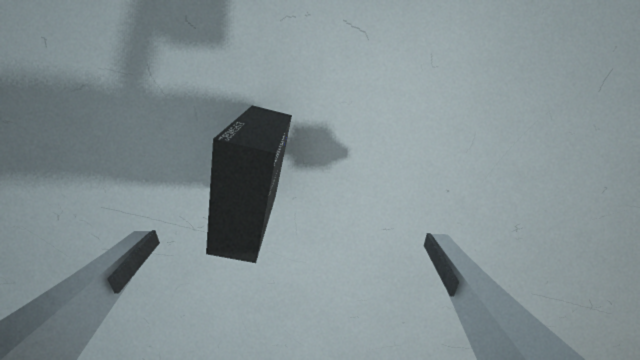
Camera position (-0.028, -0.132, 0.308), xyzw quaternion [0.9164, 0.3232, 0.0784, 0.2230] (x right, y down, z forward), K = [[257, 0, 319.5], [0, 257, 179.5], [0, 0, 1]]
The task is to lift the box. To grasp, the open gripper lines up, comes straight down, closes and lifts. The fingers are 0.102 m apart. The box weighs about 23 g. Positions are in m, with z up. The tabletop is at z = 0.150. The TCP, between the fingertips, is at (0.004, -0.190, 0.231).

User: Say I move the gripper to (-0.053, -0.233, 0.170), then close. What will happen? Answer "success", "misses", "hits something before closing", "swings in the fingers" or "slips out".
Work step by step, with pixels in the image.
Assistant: Open fingertips: (92, 165) and (265, 167)
Their height above the table: 0.020 m
Way in: a finger hits the box at (250, 214).
Answer: hits something before closing

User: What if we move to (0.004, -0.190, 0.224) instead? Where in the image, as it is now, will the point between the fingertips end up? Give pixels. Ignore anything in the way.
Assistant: (293, 227)

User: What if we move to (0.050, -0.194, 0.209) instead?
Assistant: (362, 258)

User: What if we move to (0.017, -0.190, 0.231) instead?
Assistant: (317, 253)

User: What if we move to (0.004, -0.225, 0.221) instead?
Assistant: (249, 270)
